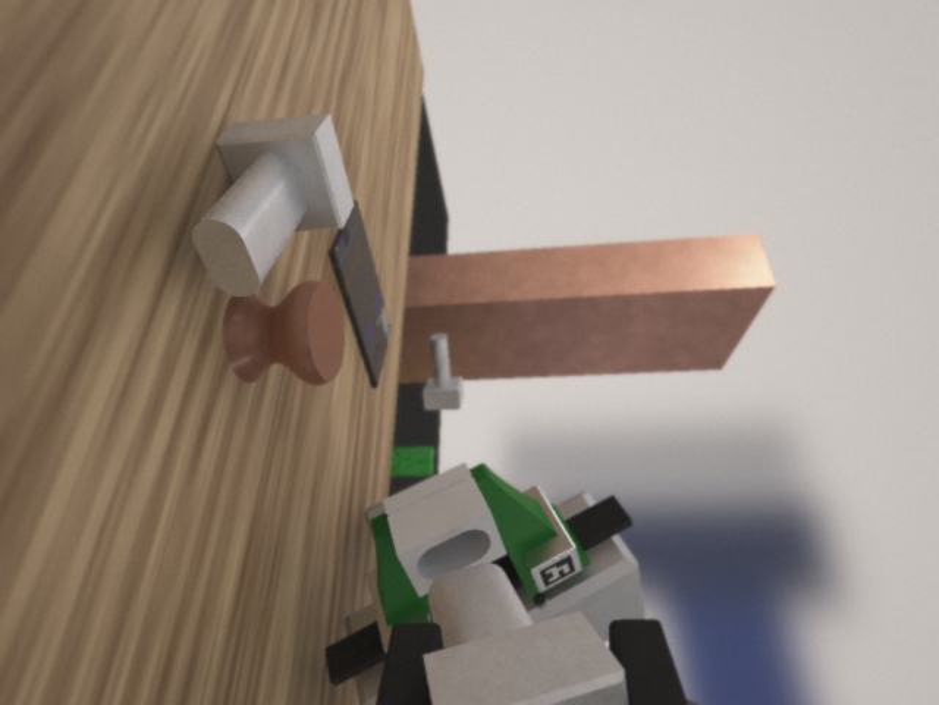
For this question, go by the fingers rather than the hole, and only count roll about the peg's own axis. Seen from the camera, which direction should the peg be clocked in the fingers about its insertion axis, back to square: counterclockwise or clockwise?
clockwise
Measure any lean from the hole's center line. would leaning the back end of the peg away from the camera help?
yes
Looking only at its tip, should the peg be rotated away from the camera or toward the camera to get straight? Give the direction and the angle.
Toward the camera, 21°
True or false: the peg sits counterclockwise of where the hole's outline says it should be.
False.
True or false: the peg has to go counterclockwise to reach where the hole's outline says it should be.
True.
